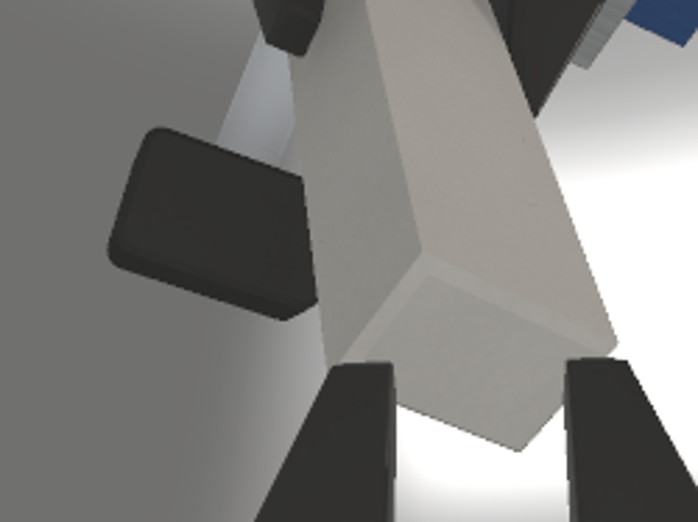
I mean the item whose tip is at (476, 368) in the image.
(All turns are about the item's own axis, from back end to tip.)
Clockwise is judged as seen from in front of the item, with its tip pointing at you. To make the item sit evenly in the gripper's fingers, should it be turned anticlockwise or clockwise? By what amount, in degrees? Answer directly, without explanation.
8° anticlockwise
